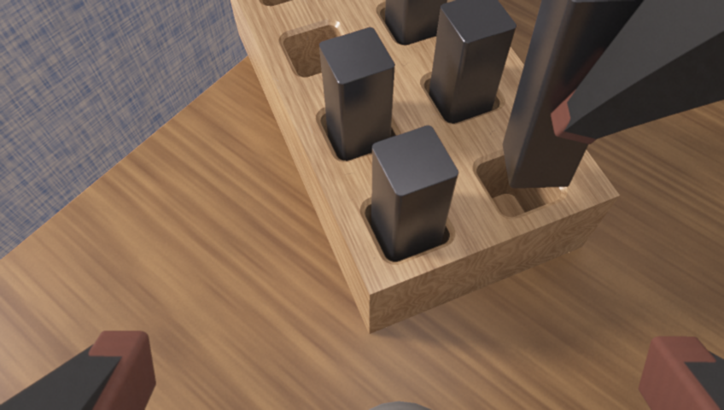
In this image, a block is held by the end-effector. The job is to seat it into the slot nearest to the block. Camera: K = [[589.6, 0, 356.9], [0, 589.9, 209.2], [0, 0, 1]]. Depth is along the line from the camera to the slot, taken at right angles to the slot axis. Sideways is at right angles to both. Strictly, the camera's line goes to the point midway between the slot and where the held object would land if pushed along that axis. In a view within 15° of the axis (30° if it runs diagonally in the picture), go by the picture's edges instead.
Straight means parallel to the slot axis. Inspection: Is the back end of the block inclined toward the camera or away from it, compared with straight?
The back end is inclined 2° away from the camera.
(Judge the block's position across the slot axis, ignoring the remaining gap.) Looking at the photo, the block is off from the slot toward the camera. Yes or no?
Yes
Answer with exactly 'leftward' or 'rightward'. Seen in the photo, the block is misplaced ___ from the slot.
rightward
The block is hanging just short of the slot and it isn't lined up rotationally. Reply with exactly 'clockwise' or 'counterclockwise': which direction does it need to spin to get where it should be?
counterclockwise
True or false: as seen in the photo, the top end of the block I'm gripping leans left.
True
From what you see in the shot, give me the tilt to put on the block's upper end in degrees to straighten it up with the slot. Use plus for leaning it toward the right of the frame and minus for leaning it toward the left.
3°
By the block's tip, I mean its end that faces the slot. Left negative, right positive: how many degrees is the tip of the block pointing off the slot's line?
3°
